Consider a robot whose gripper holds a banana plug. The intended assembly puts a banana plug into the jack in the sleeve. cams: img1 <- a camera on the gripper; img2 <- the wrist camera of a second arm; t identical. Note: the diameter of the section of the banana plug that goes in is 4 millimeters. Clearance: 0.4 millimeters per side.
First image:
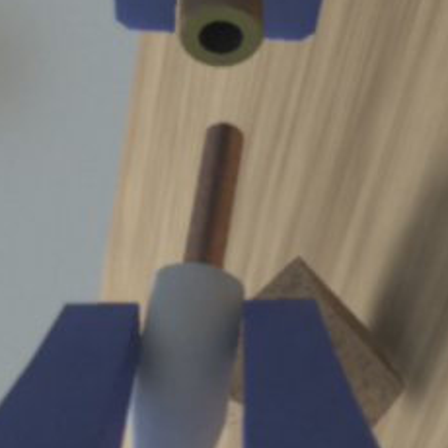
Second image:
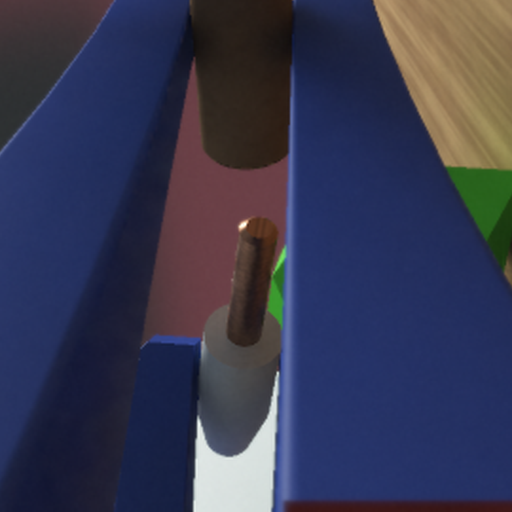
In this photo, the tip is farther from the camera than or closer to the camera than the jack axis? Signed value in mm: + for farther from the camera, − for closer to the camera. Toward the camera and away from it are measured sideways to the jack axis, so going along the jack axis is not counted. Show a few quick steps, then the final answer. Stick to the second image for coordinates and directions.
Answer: The second image: tip at (259,227), jack at (248,141)
The first image: tip at (226,130), jack at (220,37)
Let g be the gap along the axis, d the offset away from the second image's camera, and s the offset to the right in the second image
s ≈ 0.6 mm
In the second image it looks 8.8 mm out along the axis: 0.8 g - 0.6 d = 8.8
In the first image it looks 9.1 mm out along the axis: 0.69 g + 0.72 d + 0.11 s = 9.1
Solving: g = 11.9 mm, d = 1.2 mm
Answer: +1.2

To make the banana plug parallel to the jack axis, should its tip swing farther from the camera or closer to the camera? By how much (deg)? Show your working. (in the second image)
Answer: Tip at (259,227)
30 mm back along its center line: (234,396)
If it were straight, that would be at (269,426)
The difference has a component of 28.7 px farther from the camera
At about 6.85 px/mm, that's 28.7 / 6.85 = 4.2 mm
Its rear end leans asin(4.2 / 30) = 8° that way, so its tip points closer to the camera
Answer: farther, 8°

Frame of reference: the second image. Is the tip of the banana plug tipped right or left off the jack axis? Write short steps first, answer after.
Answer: Tip at (259,227)
30 mm back along its center line: (234,396)
If it were straight, that would be at (269,426)
The difference has a component of 34.0 px left
At about 8.6 px/mm, that's 34.0 / 8.6 = 4.0 mm
Its rear end leans asin(4.0 / 30) = 8° that way, so its tip points right
Answer: right
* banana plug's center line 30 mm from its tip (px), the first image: (179,402)
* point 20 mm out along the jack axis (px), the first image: (222,184)
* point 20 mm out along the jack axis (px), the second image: (257,295)
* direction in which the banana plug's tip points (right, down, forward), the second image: [0.12, -0.77, -0.63]
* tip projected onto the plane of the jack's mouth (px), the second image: (254,133)
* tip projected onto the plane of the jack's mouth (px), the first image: (224,46)
